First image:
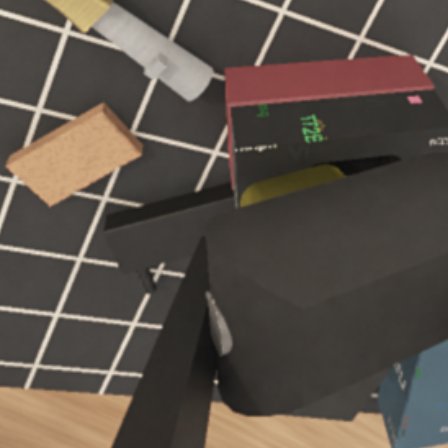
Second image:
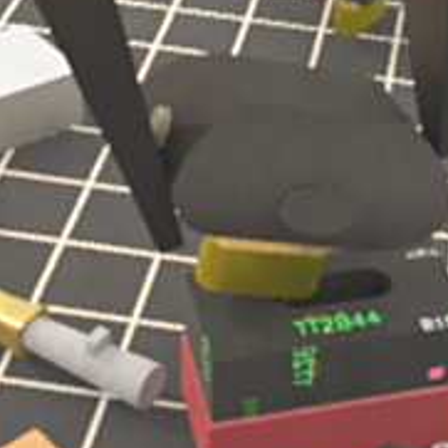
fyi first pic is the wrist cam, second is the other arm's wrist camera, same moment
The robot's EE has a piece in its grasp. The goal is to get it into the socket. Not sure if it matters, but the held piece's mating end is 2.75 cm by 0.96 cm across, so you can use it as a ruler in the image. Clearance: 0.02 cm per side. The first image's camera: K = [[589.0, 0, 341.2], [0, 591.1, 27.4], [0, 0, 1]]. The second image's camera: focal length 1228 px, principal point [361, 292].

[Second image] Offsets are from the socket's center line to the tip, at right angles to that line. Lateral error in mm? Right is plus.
-17 mm

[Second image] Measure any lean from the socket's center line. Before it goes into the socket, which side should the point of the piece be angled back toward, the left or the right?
It should be angled back toward the right.

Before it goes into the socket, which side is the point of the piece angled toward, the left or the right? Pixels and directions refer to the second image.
It's angled toward the left.

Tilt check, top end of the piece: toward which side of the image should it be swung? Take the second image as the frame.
Left

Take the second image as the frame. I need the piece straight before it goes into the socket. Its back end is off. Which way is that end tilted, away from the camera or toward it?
Away from the camera.

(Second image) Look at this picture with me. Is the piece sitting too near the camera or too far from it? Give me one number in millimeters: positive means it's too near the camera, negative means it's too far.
+5 mm
